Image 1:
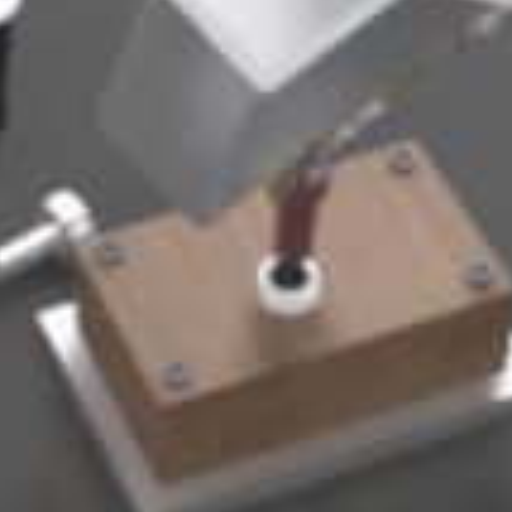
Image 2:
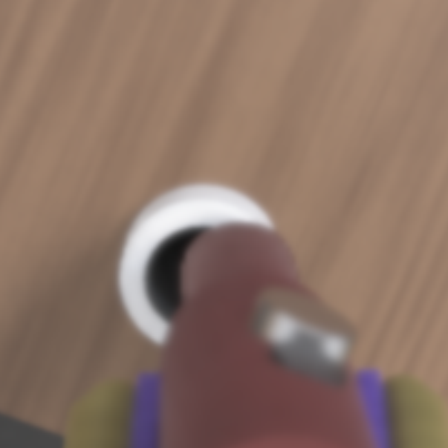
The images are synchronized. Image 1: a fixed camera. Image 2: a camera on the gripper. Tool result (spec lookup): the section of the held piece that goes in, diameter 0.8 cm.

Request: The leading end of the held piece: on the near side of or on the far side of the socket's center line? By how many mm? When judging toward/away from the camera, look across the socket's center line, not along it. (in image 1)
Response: 3.3 mm to the far side
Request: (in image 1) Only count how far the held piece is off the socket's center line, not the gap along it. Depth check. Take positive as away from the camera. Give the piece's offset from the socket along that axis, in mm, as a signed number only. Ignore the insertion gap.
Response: +3.3
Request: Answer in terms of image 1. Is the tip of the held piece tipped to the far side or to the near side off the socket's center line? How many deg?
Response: 3° to the near side
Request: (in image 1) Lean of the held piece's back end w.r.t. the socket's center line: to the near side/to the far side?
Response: far side
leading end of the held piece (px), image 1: x=292, y=250
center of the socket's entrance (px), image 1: x=289, y=275
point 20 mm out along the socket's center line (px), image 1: x=292, y=202
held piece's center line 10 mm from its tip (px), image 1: x=296, y=212
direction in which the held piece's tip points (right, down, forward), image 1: [-0.04, 0.81, 0.58]
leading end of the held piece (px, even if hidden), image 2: x=239, y=272
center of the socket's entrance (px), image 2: x=200, y=279
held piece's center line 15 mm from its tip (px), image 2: x=251, y=352
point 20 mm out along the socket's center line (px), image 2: x=190, y=387
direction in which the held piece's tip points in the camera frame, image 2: [-0.12, -0.19, 0.97]
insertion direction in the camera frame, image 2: [-0.06, -0.19, 0.98]
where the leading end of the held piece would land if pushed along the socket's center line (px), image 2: x=239, y=256
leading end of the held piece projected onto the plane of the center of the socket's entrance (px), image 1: x=292, y=263
